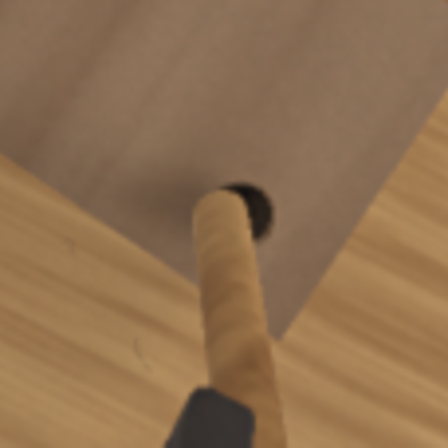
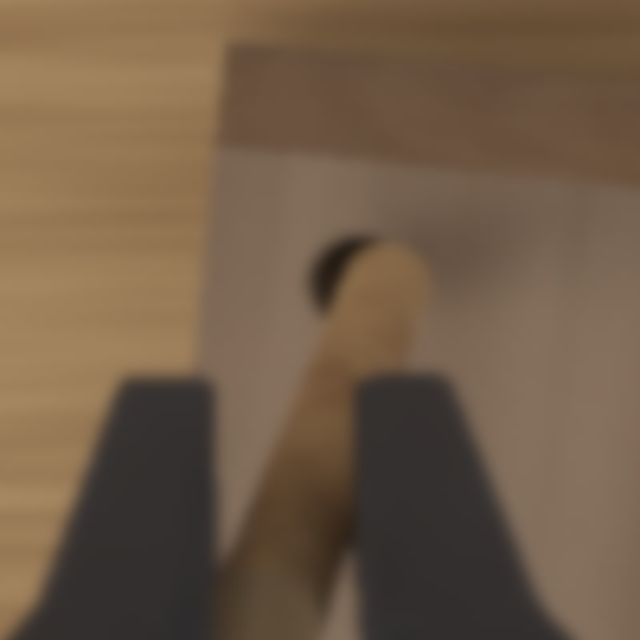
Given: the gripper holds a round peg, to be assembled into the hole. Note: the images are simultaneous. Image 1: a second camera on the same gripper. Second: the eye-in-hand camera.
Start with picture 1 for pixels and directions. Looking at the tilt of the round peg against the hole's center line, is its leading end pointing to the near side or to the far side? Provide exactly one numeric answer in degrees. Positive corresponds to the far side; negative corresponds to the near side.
-2.8
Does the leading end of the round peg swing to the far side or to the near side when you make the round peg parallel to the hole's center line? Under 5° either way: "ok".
ok
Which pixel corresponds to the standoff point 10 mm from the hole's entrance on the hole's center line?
[235, 262]
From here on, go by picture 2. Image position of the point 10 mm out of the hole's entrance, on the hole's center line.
[361, 327]
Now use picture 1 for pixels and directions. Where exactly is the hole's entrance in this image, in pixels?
[240, 216]
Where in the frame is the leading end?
[220, 217]
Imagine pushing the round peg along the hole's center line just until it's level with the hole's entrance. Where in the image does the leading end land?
[221, 210]
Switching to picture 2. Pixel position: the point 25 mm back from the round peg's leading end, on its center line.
[343, 407]
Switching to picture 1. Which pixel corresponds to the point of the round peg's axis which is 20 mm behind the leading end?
[235, 330]
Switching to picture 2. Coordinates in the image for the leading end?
[388, 284]
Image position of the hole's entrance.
[357, 282]
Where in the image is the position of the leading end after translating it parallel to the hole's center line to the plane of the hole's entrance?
[387, 277]
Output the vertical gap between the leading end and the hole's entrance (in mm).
2
